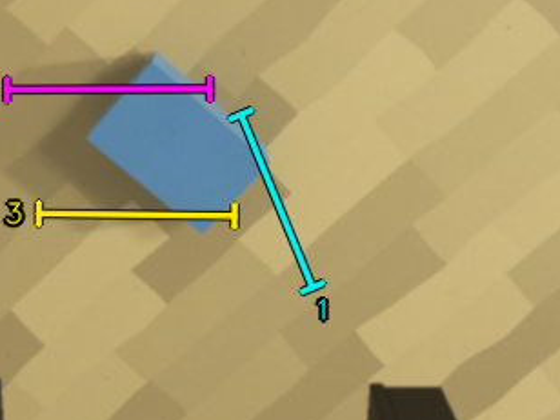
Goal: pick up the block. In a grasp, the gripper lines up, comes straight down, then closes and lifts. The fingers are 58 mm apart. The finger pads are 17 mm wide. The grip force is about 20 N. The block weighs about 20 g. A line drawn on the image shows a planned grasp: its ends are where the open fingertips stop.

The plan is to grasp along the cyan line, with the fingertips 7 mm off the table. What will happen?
A finger hits the block on the way in.
